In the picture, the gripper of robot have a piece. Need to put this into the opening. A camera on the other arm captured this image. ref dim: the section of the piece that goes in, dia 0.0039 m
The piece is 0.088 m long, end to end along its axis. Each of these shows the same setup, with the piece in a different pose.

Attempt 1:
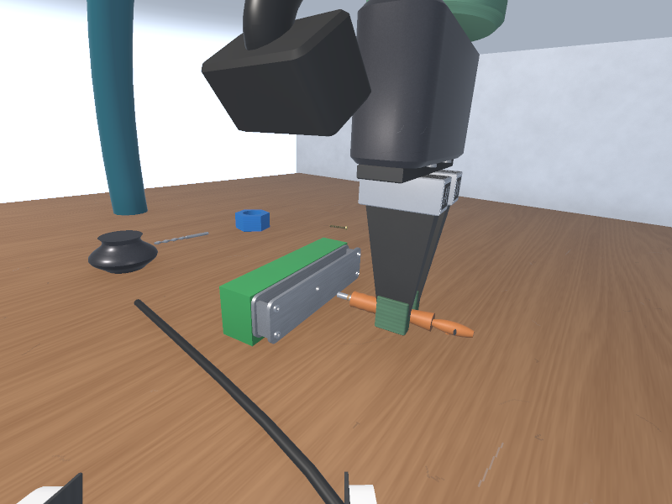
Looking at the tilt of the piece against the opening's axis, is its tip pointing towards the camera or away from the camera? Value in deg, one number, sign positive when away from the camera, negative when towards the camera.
0

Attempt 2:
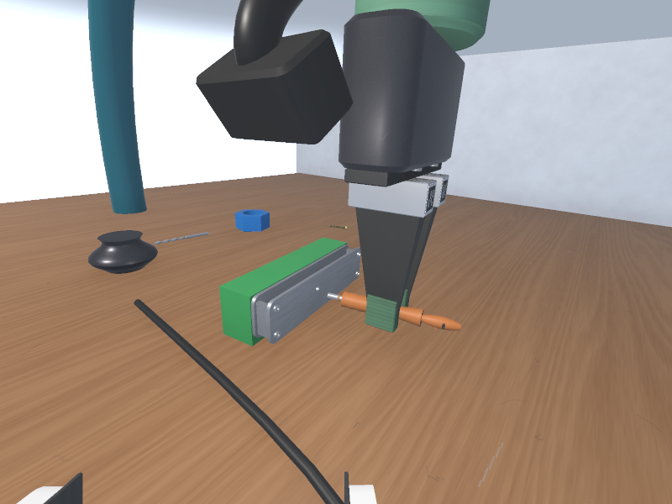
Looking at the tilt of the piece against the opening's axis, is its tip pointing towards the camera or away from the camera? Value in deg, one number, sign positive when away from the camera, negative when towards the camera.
-5

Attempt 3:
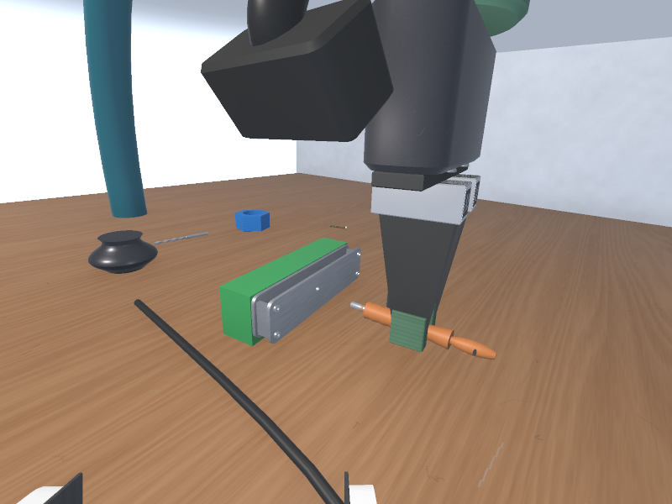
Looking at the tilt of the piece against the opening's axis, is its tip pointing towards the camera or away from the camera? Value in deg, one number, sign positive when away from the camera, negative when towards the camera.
5
